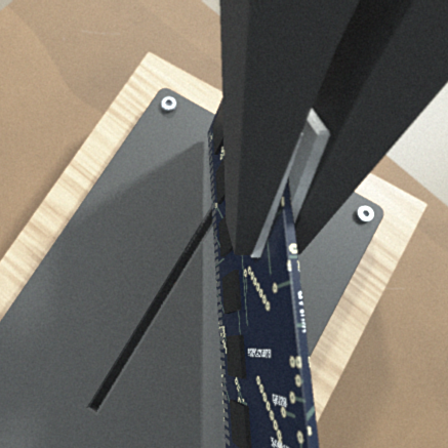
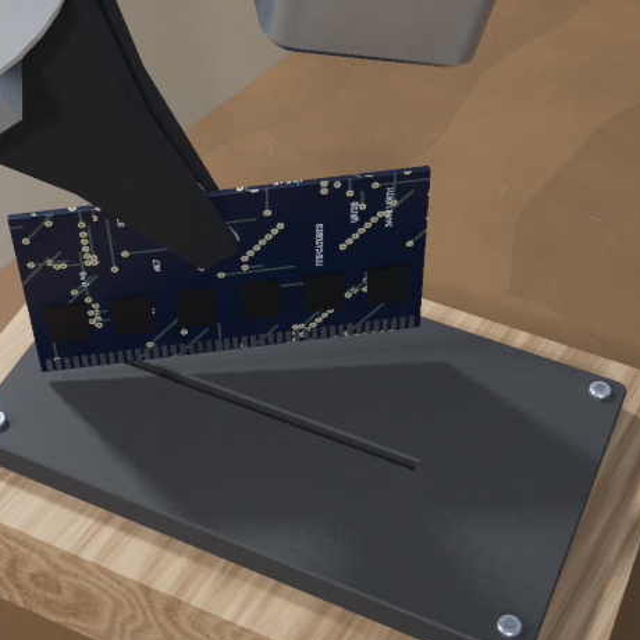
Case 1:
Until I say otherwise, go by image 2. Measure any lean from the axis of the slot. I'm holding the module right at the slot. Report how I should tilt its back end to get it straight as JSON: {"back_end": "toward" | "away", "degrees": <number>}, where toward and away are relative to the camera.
{"back_end": "toward", "degrees": 2}

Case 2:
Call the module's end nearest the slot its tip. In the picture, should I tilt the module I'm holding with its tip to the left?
Yes

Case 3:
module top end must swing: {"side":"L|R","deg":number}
{"side":"R","deg":3}

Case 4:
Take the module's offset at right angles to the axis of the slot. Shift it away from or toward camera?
Toward

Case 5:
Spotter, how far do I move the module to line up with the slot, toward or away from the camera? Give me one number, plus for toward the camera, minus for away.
+10.8 mm

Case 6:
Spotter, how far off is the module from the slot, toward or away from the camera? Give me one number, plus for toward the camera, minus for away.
-10.8 mm

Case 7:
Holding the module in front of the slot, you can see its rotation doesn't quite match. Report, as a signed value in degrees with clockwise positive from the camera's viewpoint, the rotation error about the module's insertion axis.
-32 degrees

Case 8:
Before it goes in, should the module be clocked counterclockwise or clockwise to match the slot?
clockwise
